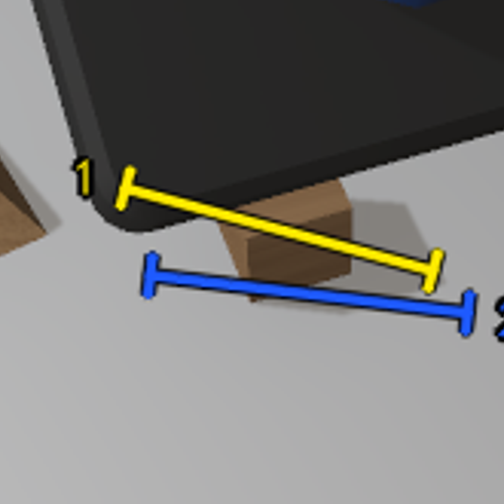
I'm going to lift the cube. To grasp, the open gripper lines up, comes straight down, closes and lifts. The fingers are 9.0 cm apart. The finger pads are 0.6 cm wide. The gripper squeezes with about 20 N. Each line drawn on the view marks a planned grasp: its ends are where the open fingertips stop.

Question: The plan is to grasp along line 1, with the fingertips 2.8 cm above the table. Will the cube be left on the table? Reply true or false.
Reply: true
